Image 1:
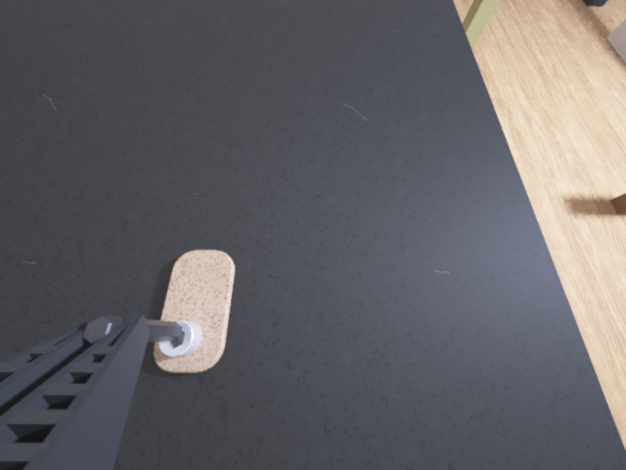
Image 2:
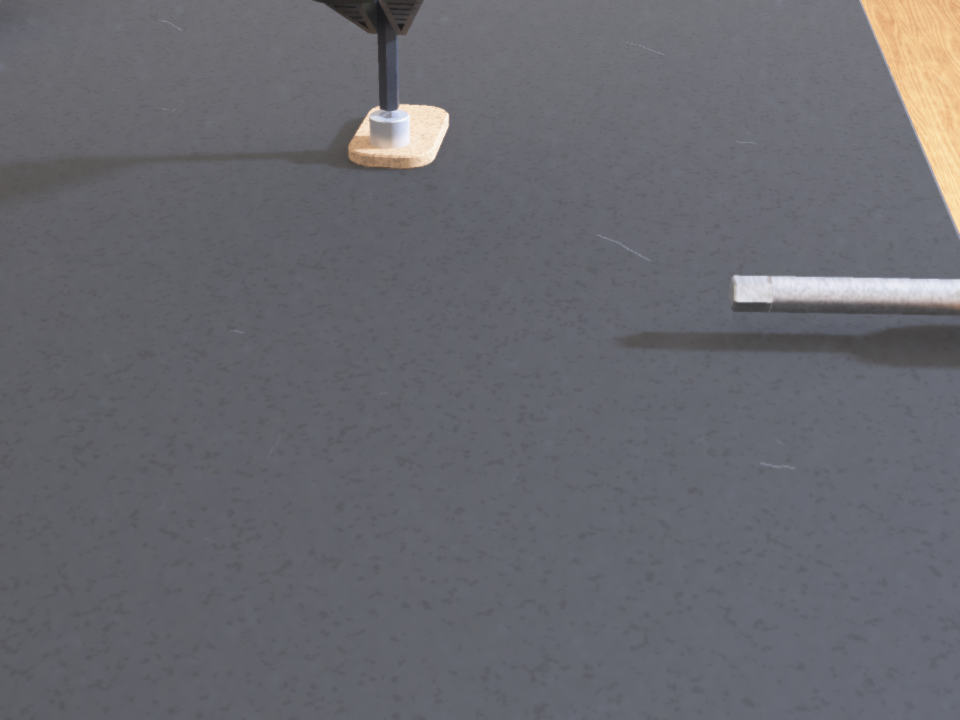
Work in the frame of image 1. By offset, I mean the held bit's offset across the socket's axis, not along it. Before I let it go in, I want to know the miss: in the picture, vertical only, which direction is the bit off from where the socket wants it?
Up
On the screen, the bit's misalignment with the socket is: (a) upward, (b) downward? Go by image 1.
(a) upward
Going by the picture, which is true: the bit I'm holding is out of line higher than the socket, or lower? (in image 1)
higher
